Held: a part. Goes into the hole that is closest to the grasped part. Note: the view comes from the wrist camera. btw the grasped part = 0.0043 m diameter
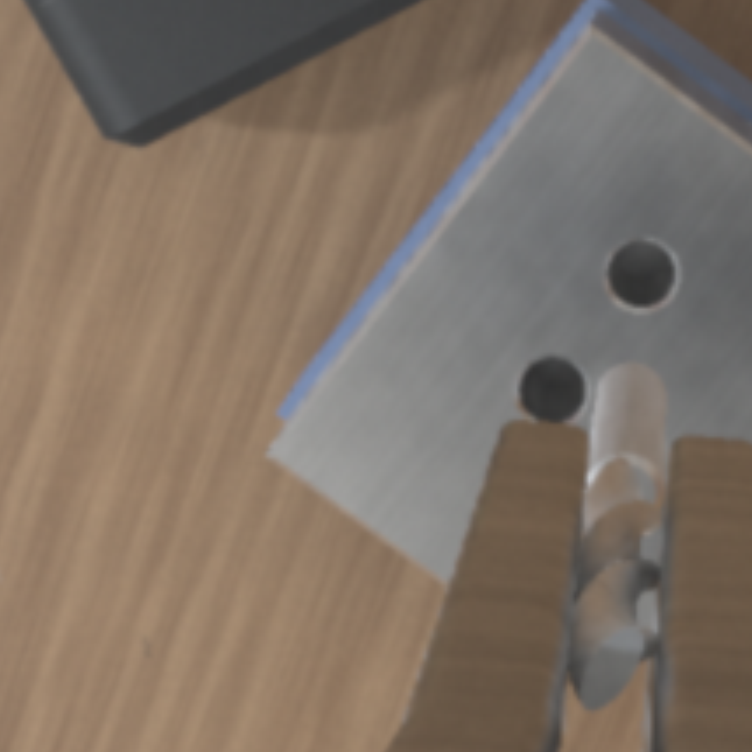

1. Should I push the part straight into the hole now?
Yes. It's lined up and straight, so guide it straight in.
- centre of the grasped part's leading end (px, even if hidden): [631, 394]
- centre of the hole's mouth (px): [641, 274]
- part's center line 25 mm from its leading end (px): [623, 497]
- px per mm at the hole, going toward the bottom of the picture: 12.8
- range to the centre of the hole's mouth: 22.0 cm
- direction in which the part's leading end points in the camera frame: [-0.02, -0.13, 0.99]
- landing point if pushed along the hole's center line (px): [641, 275]
